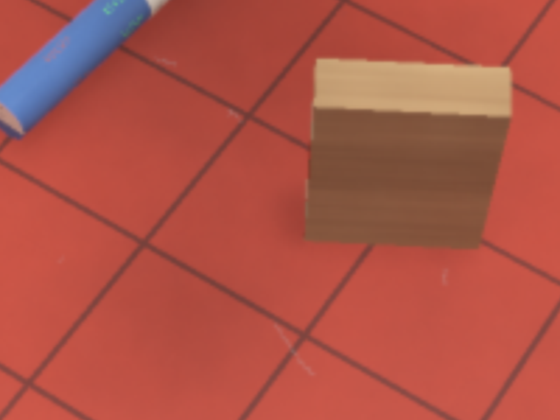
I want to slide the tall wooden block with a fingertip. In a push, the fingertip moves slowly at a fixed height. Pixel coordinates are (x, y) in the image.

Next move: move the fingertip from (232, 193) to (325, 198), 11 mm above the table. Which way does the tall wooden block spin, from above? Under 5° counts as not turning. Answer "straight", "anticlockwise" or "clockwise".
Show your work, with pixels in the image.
In the image, it goes mostly right.
The center of mass is at (401, 159). Projected to the push's height, it's at (394, 202).
The push's line passes through the center of mass.
Pushing right, through the center of mass, slides it with almost no turn.
Answer: straight
